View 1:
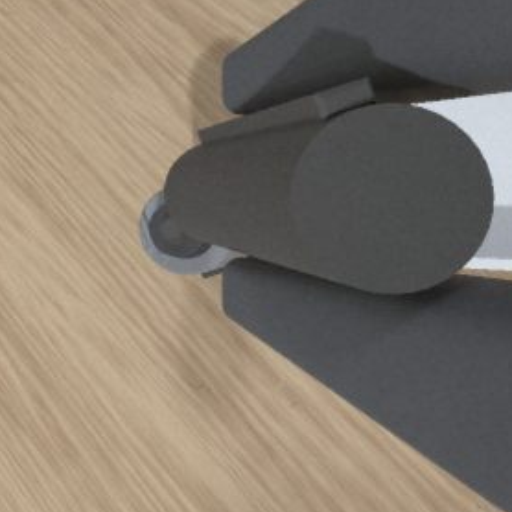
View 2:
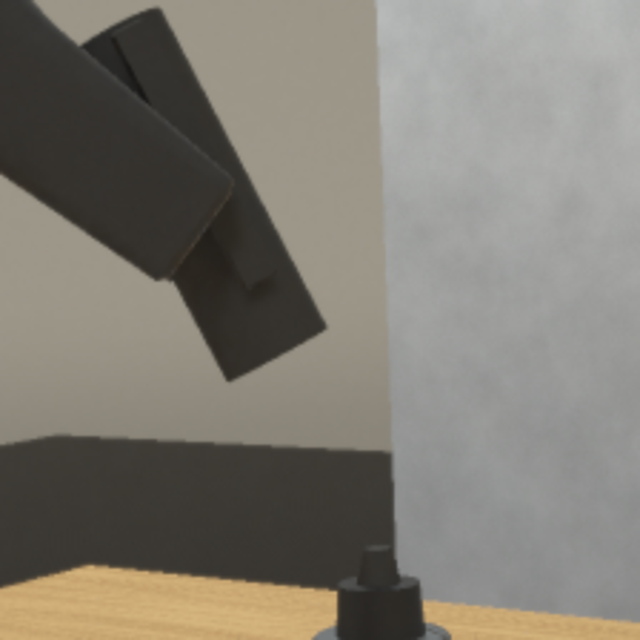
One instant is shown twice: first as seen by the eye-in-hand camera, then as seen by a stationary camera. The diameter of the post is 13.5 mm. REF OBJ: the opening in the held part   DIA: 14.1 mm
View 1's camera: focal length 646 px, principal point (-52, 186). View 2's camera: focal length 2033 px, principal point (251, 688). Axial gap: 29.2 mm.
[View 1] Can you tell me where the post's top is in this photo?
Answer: (171, 228)
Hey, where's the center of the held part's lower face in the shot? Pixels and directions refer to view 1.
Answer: (215, 192)
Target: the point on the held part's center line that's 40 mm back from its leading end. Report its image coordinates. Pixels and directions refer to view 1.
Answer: (338, 196)
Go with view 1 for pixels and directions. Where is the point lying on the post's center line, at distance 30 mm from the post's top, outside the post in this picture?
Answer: (130, 229)
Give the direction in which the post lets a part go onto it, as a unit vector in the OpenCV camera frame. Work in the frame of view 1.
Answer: [0.52, 0.06, 0.85]
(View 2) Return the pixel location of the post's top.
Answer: (377, 548)
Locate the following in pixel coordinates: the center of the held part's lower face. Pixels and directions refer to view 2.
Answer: (277, 356)
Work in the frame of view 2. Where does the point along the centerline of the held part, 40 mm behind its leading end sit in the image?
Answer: (140, 96)
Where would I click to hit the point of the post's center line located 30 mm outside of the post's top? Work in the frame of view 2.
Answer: (369, 341)
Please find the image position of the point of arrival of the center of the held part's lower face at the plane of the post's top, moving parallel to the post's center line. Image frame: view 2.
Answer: (287, 560)
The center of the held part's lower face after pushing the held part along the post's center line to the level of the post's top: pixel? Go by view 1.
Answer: (240, 199)
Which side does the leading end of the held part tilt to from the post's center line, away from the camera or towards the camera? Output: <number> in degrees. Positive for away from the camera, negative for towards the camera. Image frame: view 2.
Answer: -3
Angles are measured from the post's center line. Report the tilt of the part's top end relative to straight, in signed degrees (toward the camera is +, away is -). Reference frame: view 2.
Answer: -3°
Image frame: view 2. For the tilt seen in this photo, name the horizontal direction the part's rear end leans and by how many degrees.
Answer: Left, 25°
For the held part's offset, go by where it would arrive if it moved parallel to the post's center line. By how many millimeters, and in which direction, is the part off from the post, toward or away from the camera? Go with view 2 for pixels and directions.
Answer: 6.3 mm toward the camera
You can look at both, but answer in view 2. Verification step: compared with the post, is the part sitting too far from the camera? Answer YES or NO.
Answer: NO
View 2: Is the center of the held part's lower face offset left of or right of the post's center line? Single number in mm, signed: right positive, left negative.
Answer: -13.1
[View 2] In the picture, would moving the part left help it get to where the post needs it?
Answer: No
